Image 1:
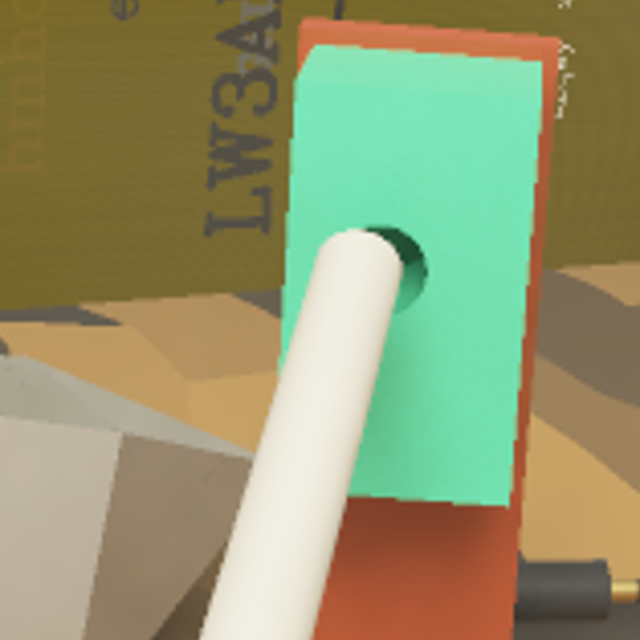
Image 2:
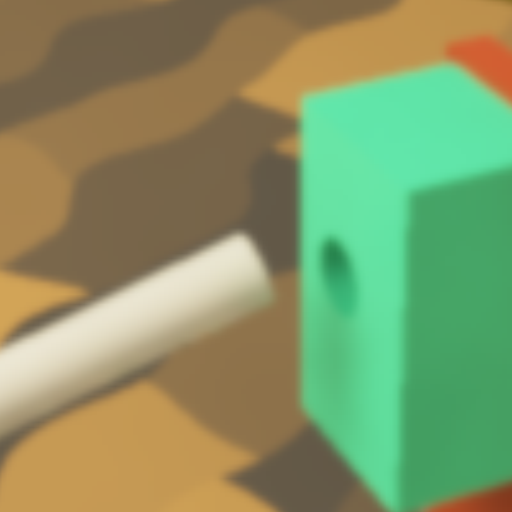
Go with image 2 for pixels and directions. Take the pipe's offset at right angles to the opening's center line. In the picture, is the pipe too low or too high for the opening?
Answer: It's too high in the picture.

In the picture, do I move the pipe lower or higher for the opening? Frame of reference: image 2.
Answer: Move it lower in the picture.

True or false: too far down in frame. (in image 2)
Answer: False

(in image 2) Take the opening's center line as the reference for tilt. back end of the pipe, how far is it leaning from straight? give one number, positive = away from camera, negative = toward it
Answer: +12°

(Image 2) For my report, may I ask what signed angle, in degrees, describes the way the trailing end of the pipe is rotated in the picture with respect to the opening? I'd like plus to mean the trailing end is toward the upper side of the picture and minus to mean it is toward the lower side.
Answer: -12°

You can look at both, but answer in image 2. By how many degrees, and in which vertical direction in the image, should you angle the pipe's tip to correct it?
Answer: 12° down
